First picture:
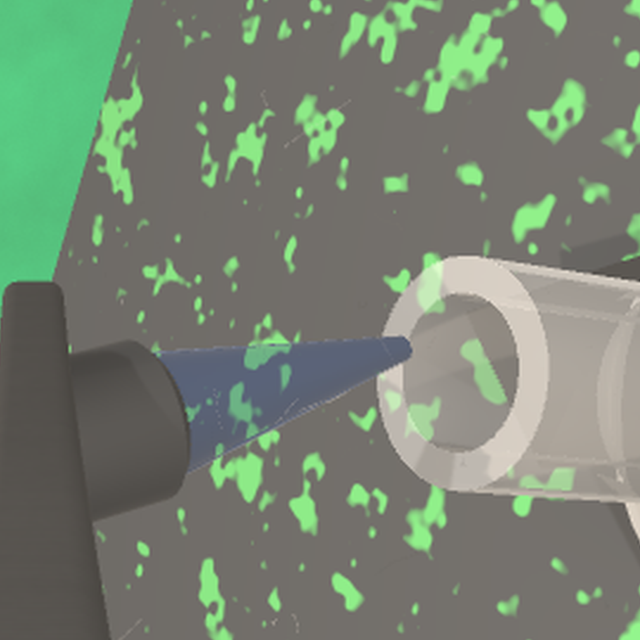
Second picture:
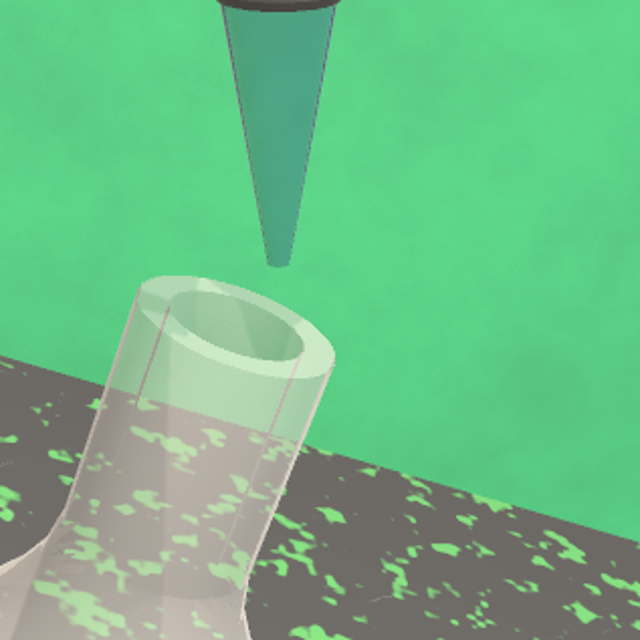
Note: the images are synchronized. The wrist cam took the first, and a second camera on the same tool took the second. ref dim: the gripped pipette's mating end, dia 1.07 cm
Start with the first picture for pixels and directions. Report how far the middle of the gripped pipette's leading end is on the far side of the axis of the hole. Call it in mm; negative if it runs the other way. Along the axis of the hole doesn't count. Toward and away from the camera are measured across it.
-1
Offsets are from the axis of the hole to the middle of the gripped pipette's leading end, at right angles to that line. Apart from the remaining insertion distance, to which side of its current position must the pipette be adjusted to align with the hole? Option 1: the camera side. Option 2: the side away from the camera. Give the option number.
2
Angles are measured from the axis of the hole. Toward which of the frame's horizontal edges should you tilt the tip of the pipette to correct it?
Toward the bottom edge
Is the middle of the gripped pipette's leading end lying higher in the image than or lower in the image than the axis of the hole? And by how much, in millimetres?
2 mm higher
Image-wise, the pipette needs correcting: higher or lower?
Lower
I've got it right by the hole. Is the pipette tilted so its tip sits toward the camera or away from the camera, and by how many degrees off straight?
Tip toward the camera, 7°
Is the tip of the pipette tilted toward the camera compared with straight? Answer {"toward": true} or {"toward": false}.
{"toward": true}
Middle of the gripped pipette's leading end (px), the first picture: (404, 347)
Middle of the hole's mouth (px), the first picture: (458, 372)
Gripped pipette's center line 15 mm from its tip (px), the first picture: (260, 387)
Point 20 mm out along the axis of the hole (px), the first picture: (287, 352)
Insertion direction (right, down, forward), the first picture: [0.83, 0.15, 0.53]
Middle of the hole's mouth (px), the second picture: (237, 324)
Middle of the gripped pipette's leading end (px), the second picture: (278, 263)
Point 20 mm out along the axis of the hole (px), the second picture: (305, 139)
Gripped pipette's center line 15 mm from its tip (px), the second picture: (278, 111)
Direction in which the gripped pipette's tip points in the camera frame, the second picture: [0.00, 0.88, 0.47]
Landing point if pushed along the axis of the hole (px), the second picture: (253, 330)
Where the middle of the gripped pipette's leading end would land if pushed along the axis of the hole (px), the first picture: (466, 355)
